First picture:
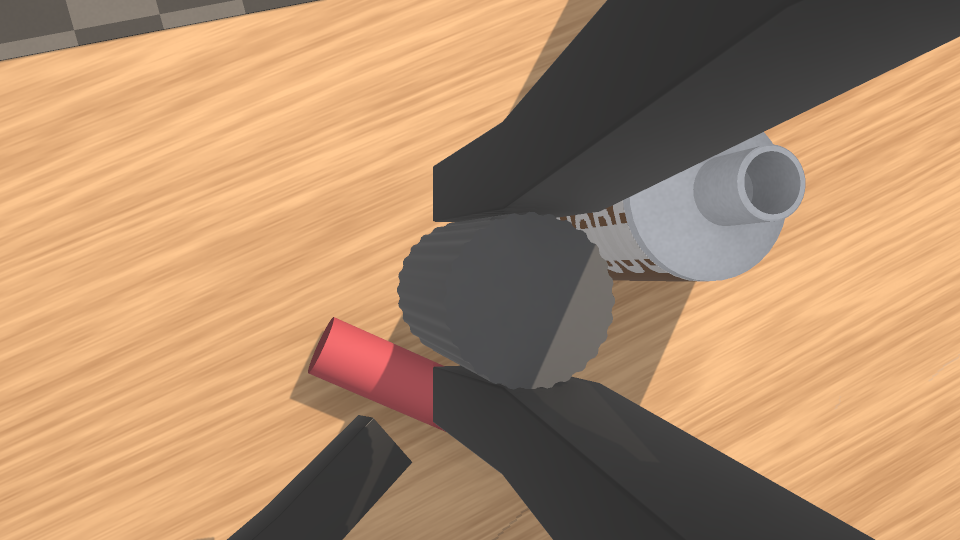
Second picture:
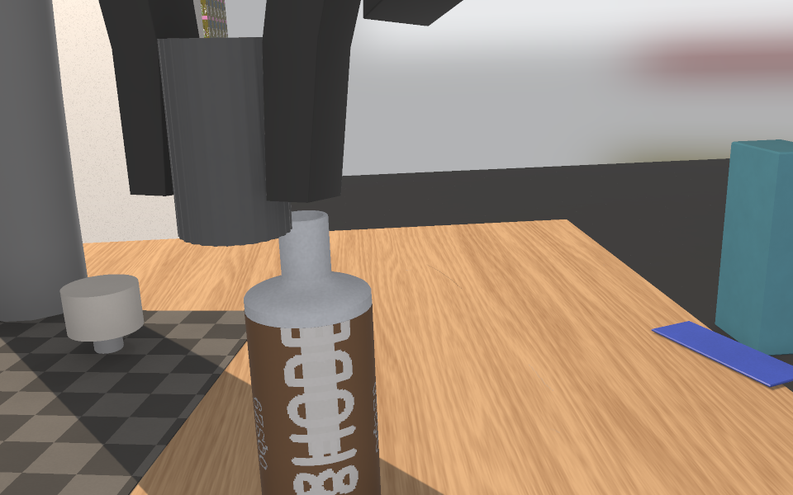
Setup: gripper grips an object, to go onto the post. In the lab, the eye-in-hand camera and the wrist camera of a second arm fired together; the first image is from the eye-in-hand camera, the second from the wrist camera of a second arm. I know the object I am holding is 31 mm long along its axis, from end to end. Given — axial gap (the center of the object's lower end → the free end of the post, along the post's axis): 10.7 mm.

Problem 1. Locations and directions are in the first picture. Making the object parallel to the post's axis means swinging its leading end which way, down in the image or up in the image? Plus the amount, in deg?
1 deg down
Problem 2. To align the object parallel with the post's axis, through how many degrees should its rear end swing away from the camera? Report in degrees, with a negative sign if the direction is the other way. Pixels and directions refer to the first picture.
1
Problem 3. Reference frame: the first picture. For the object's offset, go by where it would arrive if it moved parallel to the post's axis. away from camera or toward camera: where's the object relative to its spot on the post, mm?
toward camera, 56.2 mm
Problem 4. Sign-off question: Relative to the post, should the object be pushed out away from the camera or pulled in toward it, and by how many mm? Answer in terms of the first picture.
Out away from the camera, 56.2 mm
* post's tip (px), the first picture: [772, 182]
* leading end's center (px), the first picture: [464, 289]
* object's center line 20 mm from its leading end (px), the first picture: [502, 296]
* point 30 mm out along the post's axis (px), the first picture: [900, 160]
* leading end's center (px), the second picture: [236, 230]
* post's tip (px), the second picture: [302, 215]
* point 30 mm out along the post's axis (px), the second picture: [293, 92]
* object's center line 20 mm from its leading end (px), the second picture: [226, 110]
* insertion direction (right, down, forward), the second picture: [0.03, 0.96, 0.27]
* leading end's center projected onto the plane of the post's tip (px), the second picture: [241, 291]
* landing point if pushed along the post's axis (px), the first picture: [447, 288]
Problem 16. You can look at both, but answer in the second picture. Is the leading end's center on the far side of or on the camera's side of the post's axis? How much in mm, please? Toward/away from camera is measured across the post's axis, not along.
55.6 mm to the camera's side
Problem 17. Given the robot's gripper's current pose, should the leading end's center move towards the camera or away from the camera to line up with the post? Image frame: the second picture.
away
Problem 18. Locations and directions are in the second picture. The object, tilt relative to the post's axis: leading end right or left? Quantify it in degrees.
1 deg left
